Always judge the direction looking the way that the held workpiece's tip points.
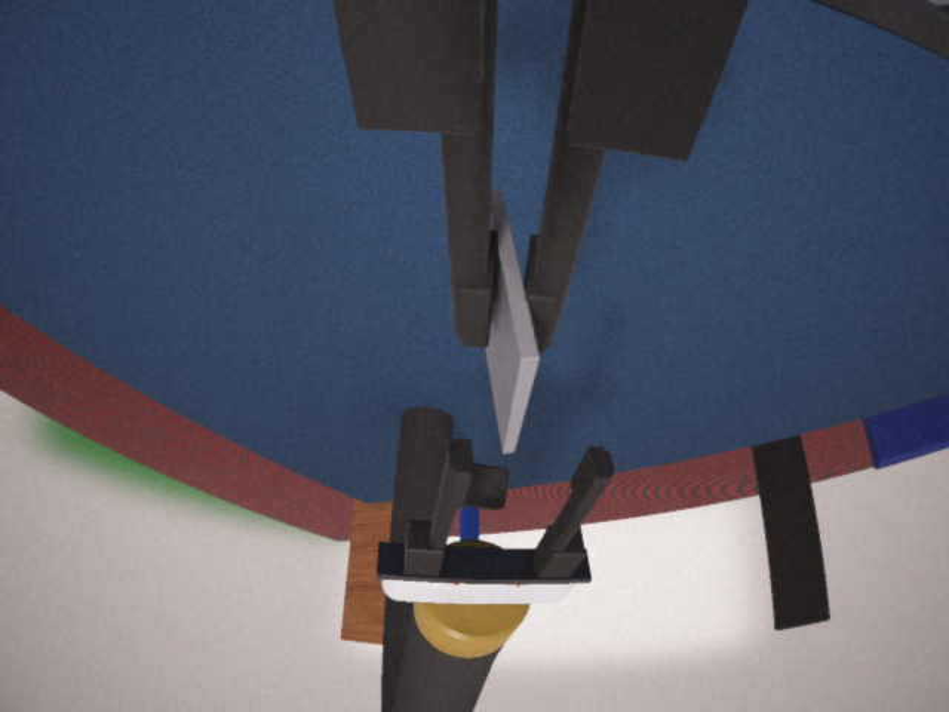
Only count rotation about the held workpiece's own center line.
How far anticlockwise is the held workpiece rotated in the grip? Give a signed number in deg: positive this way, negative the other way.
15
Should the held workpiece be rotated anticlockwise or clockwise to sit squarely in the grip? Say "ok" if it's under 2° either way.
clockwise
